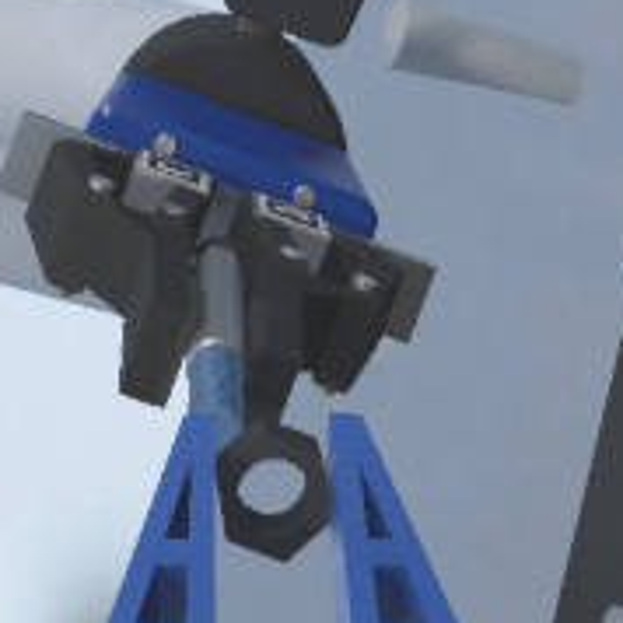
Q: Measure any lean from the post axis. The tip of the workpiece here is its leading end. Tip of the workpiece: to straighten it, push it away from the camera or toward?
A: Toward
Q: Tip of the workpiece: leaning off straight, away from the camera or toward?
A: Away
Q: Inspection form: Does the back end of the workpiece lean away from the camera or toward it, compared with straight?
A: The back end leans 7° toward the camera.
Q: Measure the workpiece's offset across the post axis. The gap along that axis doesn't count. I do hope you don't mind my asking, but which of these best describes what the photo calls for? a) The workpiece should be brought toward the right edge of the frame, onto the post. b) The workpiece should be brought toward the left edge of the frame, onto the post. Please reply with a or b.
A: b
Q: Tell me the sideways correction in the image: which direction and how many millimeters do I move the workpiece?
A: Left, 6.9 mm
